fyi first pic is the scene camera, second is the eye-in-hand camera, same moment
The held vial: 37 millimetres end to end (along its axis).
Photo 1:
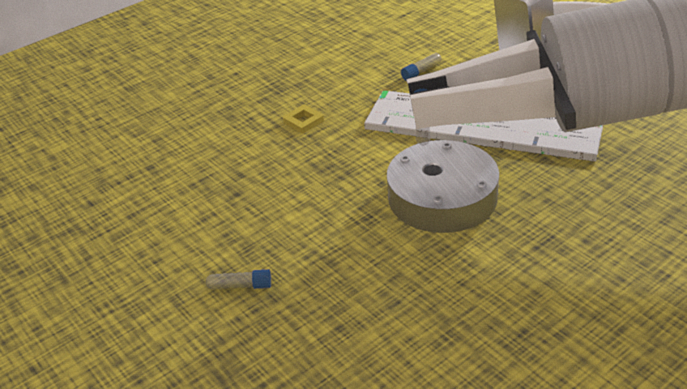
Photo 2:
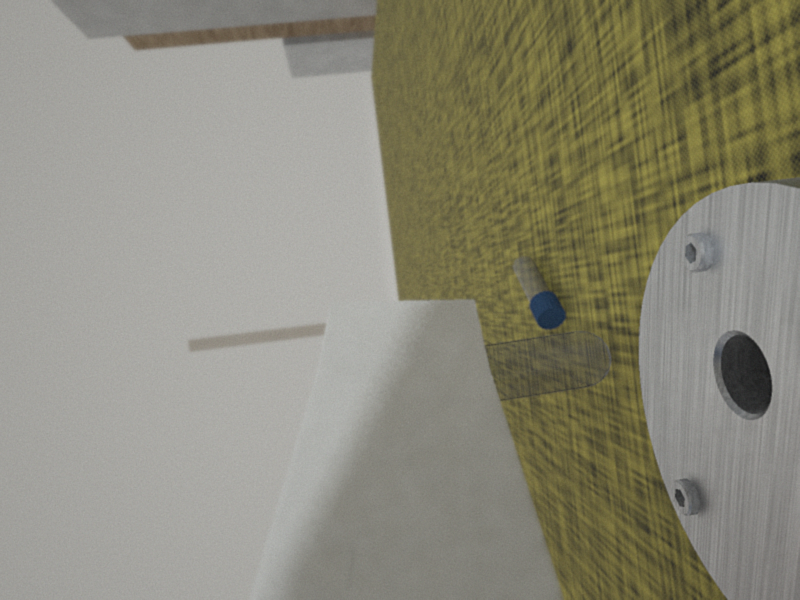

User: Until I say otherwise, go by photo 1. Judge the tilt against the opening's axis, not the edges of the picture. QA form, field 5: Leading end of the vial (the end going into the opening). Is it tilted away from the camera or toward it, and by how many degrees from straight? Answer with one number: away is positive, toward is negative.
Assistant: 2°
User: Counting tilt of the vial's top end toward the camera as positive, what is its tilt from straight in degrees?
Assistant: 2°
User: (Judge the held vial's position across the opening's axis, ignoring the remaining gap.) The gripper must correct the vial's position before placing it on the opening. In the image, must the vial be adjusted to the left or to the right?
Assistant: To the right
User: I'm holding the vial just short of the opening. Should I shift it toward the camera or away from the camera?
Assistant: I should shift it toward the camera.
